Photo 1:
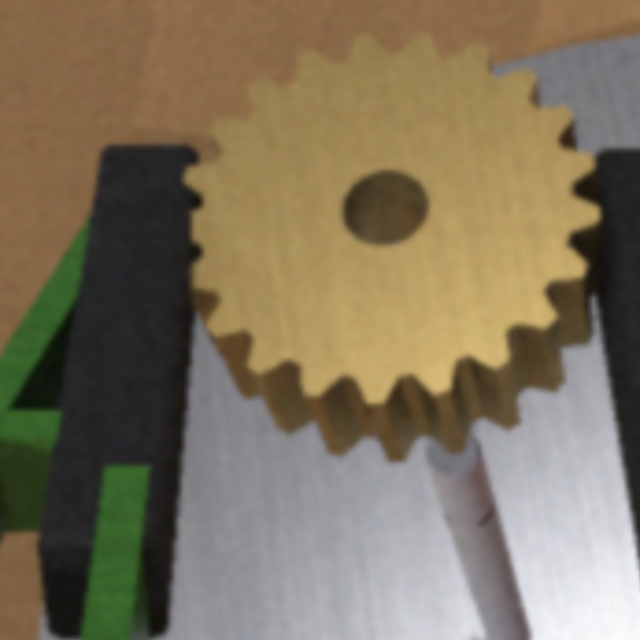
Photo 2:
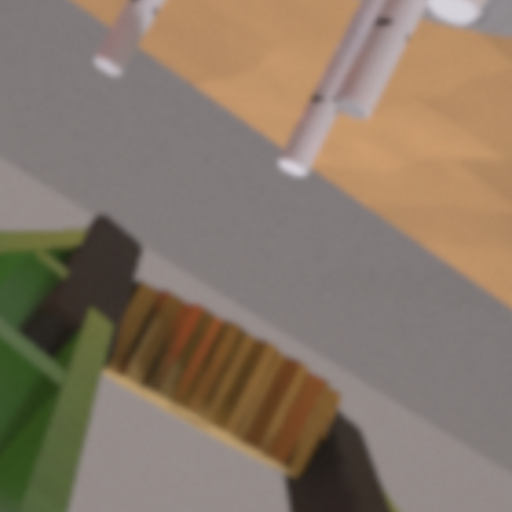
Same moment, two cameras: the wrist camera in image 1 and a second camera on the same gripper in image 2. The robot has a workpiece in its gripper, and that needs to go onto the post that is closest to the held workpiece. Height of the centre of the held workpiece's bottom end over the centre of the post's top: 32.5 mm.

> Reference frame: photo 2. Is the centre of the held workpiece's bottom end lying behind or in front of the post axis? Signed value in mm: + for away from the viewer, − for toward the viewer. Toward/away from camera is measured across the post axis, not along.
0
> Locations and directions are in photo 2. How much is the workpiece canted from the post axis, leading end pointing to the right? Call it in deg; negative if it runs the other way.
0.6
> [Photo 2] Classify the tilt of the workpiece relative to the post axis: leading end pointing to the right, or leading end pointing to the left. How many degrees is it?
0.6° right
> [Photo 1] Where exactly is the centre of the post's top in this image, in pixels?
[452, 452]
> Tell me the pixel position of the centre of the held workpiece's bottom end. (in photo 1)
[404, 277]
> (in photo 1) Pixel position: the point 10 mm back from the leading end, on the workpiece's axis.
[385, 209]
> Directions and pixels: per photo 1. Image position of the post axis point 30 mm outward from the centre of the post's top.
[403, 293]
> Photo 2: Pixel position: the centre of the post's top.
[350, 109]
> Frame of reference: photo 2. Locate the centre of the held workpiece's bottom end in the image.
[228, 339]
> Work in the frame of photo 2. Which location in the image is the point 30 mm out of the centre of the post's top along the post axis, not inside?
[240, 323]
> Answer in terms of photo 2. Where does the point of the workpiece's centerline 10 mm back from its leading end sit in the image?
[188, 416]
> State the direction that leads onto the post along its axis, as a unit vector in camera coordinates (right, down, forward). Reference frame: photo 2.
[0.46, -0.86, 0.21]
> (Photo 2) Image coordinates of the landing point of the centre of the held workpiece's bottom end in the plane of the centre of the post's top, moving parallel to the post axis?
[347, 107]
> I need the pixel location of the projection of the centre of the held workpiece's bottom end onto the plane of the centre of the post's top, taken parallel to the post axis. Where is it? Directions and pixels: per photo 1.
[457, 452]
